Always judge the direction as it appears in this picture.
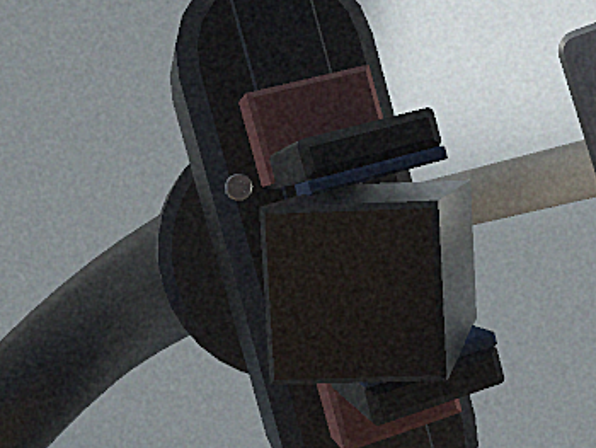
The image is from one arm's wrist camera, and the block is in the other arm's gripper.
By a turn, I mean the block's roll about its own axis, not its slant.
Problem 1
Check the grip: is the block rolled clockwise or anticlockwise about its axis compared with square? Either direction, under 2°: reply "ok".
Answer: Clockwise
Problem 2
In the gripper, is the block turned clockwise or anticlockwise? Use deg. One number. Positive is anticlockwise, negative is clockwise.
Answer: -12
